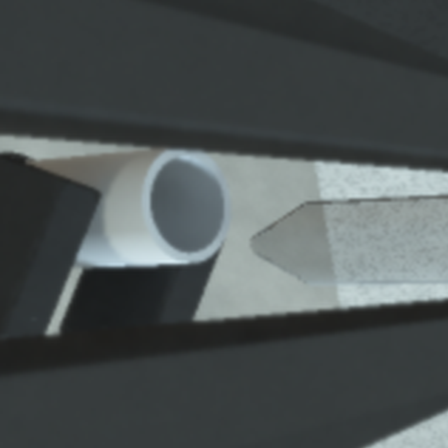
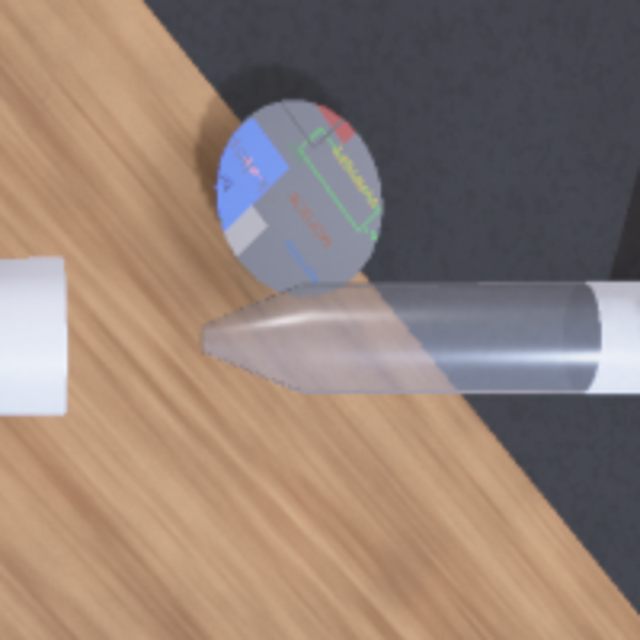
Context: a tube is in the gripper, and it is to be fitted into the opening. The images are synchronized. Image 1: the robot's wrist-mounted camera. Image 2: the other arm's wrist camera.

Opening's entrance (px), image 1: [188, 204]
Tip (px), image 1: [257, 244]
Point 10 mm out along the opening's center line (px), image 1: [245, 200]
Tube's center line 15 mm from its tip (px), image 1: [350, 242]
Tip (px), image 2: [202, 338]
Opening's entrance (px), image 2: [63, 336]
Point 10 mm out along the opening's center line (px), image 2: [165, 335]
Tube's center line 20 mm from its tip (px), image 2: [414, 338]
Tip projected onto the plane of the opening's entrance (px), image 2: [65, 339]
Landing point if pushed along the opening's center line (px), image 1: [183, 248]
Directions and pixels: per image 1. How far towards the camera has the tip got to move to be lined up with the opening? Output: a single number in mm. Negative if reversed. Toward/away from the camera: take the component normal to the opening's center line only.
-1.5
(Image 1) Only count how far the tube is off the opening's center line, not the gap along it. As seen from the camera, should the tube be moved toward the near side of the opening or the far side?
far
